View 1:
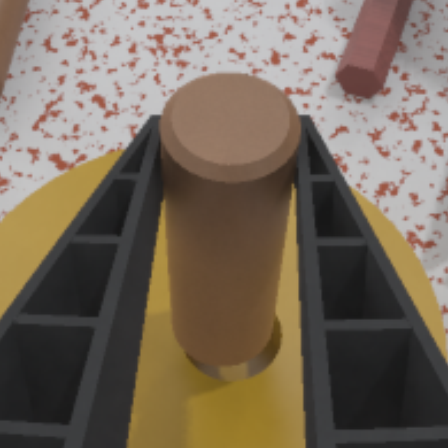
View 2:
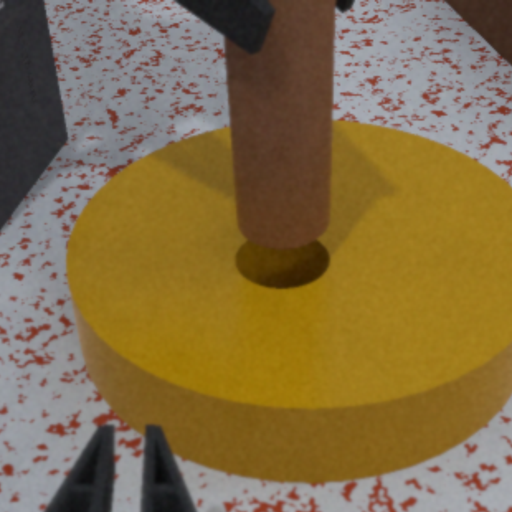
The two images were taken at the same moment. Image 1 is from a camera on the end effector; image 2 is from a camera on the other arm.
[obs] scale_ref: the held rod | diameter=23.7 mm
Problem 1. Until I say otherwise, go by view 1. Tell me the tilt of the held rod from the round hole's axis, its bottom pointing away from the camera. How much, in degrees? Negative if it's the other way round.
-1
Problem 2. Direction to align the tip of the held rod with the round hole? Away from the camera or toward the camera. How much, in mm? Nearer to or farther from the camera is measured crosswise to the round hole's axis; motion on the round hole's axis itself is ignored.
Away, 1.3 mm
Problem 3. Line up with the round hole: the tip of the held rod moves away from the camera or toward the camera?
Away
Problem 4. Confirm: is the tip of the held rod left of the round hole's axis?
Yes
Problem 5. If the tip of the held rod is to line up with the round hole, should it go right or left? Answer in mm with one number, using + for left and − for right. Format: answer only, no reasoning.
-2.0
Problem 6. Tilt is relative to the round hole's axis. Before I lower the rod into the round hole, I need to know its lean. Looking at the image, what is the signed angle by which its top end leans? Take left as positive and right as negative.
-3°
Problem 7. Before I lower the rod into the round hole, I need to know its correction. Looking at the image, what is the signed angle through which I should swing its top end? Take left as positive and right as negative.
3°
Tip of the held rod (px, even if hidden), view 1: (222, 324)
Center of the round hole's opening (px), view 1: (231, 334)
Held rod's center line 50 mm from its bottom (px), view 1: (226, 208)
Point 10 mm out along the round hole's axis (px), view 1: (230, 317)
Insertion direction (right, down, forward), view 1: [-0.03, 0.66, 0.75]
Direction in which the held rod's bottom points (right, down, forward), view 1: [-0.08, 0.68, 0.73]
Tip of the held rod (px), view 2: (283, 224)
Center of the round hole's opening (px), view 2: (282, 258)
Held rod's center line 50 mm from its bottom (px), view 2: (279, 39)
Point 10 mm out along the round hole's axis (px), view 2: (282, 227)
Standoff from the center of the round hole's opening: 9.1 mm
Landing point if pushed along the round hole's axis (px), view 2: (283, 253)
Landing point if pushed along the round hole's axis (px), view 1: (223, 340)
